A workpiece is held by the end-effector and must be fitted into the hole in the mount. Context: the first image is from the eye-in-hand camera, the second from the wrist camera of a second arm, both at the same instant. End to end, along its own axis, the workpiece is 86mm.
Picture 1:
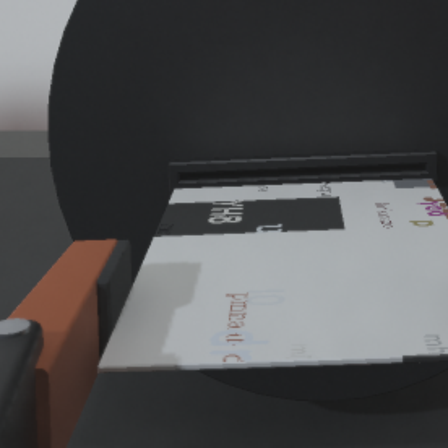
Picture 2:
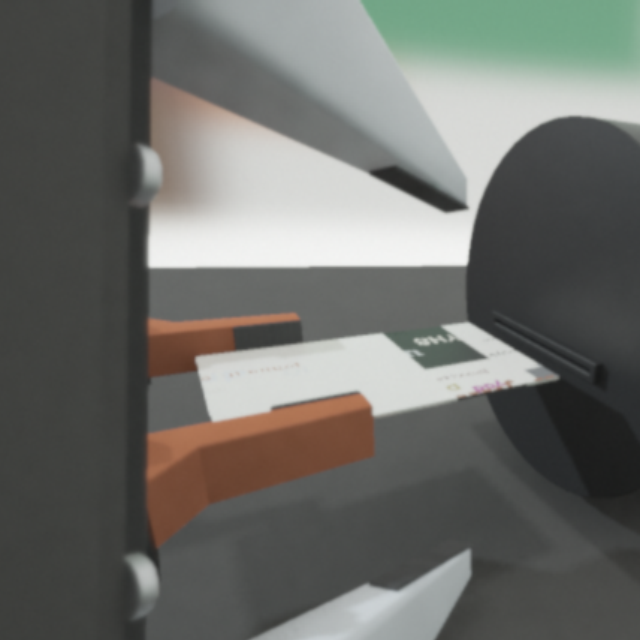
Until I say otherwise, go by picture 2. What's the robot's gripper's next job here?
It's lined up and straight, so push it straight in.
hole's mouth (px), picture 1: (302, 173)
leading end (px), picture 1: (302, 185)
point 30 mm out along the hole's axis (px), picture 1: (304, 211)
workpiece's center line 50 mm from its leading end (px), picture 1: (306, 266)
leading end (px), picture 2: (508, 347)
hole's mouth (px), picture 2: (536, 343)
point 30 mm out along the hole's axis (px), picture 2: (457, 356)
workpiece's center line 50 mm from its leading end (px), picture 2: (356, 372)
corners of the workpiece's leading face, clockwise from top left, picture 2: (470, 323), (556, 374), (556, 377), (470, 326)
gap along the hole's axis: 11.1 mm
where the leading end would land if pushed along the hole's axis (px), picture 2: (536, 343)
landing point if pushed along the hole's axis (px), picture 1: (302, 172)
